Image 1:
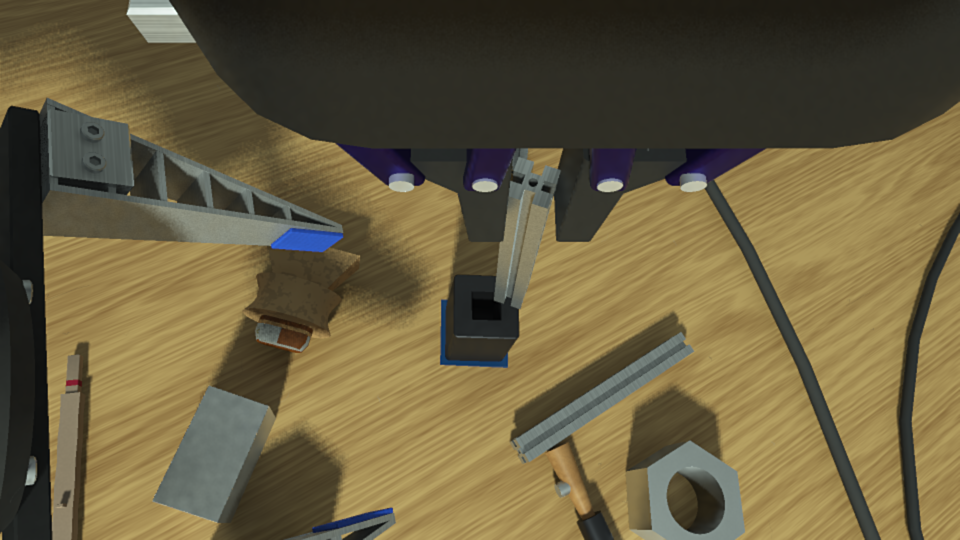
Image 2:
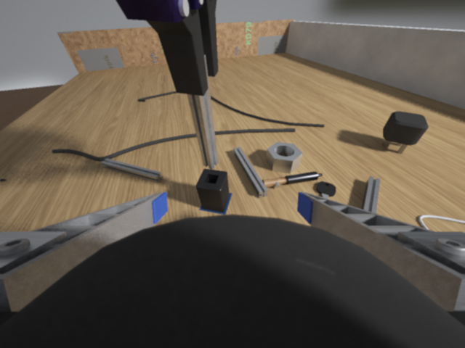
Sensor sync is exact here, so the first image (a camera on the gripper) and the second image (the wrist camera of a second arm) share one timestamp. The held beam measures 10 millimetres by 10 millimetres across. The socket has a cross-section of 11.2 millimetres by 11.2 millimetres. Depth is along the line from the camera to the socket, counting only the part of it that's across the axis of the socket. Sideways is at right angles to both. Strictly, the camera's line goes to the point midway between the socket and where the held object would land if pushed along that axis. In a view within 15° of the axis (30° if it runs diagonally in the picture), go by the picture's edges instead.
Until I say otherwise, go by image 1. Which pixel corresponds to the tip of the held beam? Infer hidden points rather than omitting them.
x=511, y=292

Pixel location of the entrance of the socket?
x=486, y=305

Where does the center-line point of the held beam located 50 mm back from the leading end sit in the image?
x=520, y=244

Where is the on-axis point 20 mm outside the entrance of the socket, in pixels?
x=494, y=287

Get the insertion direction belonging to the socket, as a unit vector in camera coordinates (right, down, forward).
[-0.13, 0.37, 0.92]

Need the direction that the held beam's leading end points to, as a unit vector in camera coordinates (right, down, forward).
[0.00, 0.31, 0.95]

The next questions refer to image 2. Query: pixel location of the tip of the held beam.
x=210, y=164

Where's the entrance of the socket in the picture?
x=211, y=178

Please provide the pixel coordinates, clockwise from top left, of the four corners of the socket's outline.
x=208, y=173, x=219, y=175, x=215, y=183, x=204, y=182

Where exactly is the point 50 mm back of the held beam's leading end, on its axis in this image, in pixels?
x=203, y=119

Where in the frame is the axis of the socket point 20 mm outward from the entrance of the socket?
x=208, y=163

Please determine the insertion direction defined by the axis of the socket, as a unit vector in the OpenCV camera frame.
[0.05, 0.69, 0.72]

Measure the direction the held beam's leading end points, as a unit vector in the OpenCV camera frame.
[0.01, 0.58, 0.81]

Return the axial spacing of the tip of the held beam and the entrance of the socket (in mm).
11.9 mm

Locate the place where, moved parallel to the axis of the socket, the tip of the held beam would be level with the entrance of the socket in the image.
x=212, y=173

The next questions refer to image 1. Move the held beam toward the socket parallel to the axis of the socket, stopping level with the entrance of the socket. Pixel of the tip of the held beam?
x=505, y=302

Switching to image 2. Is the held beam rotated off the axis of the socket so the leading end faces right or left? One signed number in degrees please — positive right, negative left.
0

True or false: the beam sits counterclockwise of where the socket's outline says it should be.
False.

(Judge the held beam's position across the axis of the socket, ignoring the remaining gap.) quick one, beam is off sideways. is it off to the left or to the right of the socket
to the right

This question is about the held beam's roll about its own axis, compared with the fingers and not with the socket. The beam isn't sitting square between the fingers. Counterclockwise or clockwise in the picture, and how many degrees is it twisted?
Clockwise, 19°

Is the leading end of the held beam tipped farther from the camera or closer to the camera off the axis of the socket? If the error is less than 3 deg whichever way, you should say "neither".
farther

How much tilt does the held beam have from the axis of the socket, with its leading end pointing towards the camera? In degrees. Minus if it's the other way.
-8

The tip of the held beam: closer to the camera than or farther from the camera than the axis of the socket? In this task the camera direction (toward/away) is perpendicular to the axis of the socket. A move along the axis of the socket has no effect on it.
farther
